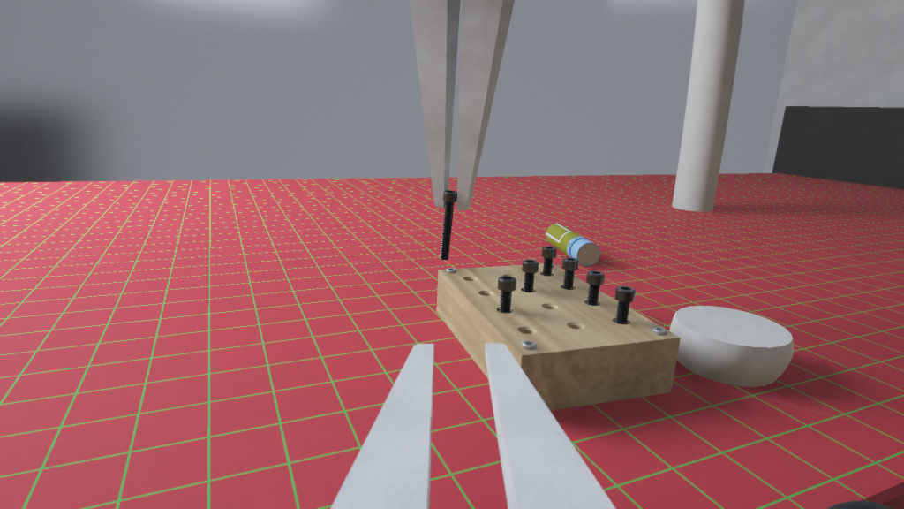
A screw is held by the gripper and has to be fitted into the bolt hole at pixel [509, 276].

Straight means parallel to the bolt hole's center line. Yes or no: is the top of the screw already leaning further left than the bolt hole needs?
no
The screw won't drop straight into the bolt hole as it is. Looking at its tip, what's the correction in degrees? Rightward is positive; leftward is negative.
+3°
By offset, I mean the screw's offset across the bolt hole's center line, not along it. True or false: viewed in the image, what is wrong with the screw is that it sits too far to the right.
False
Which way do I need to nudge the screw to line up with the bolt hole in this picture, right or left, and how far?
Right, 35 mm
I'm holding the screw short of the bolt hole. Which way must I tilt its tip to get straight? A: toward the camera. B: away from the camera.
A
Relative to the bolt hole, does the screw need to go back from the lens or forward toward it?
Forward toward the lens, 11 mm.
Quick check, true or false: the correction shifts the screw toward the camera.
True
